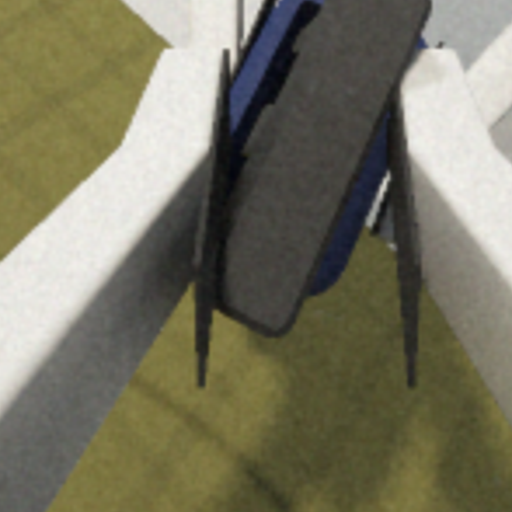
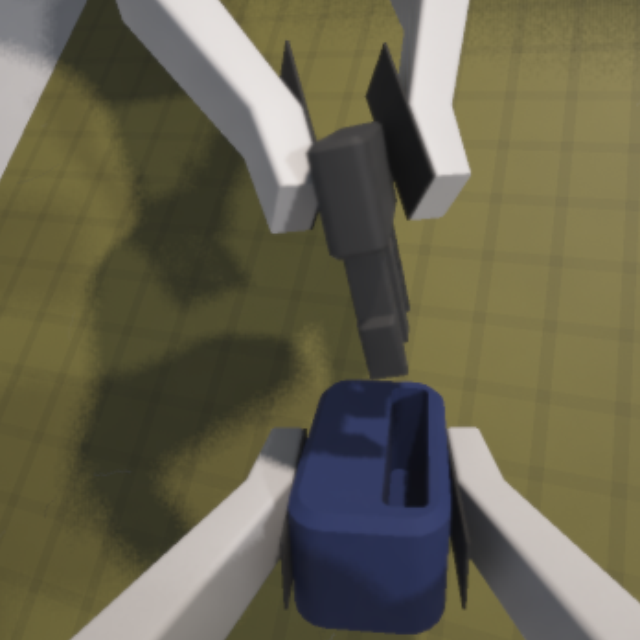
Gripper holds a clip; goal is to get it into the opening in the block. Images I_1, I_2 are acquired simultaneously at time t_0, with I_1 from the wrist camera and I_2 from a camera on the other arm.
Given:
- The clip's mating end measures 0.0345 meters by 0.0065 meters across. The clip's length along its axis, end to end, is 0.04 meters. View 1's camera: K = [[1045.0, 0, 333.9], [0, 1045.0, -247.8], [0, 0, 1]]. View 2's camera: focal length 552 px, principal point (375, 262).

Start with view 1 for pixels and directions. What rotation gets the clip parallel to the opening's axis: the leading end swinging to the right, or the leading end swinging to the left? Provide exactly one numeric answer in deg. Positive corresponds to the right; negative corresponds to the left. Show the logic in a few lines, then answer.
Leading end at (273, 140)
30 mm back along its center line: (311, 138)
If it were straight, that would be at (268, 106)
The difference has a component of 43.8 px to the right
At about 8.78 px/mm, that's 43.8 / 8.78 = 5.0 mm
Its rear end leans asin(5.0 / 30) = 10° that way, so its leading end points to the left
So: 10
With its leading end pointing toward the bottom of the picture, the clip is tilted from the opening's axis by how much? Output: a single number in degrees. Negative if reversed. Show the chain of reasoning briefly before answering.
Leading end at (273, 140)
30 mm back along its center line: (311, 138)
If it were straight, that would be at (268, 106)
The difference has a component of 31.1 px toward the bottom of the picture
At about 9.22 px/mm, that's 31.1 / 9.22 = 3.4 mm
Its rear end leans asin(3.4 / 30) = 7° that way, so its leading end points toward the top of the picture
So: -7
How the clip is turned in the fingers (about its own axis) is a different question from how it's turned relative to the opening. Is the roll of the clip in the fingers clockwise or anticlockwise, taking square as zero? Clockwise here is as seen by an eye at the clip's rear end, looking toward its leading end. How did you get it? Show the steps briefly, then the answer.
Across its leading end, its midline runs from (220, 251) to (321, 39)
Square in the fingers, that would run from (270, 263) to (275, 26)
So it's rolled about 26° clockwise
So: clockwise
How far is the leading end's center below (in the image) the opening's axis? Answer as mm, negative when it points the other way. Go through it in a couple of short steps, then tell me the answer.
Leading end at (273, 140), opening at (274, 107)
Gap along the axis ≈ 18.4 mm
Pushed straight in, it lands at (275, 156)
Its miss has a component of 48.5 px toward the bottom of the picture
Scale that way ≈ 6.72 px/mm
Offset = 48.5 / 6.72 = 7.2 mm
So: 7.2
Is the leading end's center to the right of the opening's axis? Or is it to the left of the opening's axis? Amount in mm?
right, 0.3 mm
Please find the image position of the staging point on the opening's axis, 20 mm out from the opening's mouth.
(272, 85)
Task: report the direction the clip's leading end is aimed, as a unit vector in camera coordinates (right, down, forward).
[-0.20, 0.35, 0.92]
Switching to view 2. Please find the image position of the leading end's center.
(392, 338)
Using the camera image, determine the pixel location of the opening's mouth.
(408, 438)
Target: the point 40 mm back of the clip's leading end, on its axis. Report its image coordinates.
(349, 132)
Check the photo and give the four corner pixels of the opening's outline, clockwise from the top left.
(392, 387), (428, 388), (429, 508), (380, 505)
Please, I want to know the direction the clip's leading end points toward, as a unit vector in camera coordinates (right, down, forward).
[0.20, 0.94, 0.28]
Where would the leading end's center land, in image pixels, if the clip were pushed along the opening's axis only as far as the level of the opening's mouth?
(391, 418)
